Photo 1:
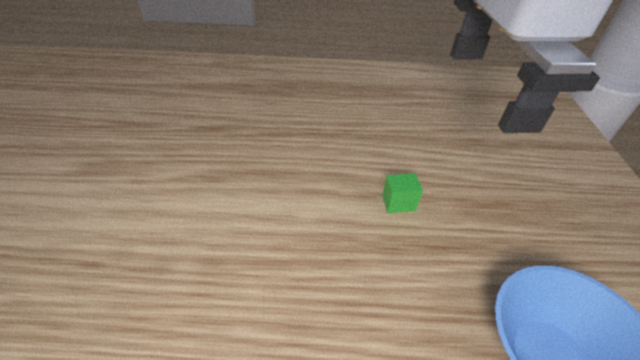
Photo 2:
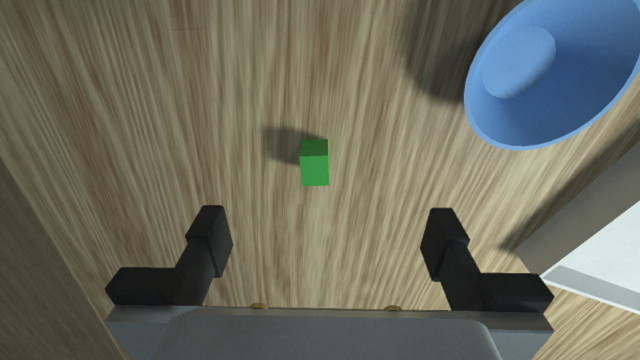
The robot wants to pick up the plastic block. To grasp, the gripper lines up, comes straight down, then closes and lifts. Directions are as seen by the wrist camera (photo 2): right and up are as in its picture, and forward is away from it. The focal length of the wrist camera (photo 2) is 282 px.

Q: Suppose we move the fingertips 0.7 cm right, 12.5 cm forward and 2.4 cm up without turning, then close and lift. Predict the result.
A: It's held firmly, and lifts cleanly.

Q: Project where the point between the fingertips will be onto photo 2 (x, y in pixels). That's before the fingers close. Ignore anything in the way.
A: (330, 176)

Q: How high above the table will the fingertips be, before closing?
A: 1.9 cm
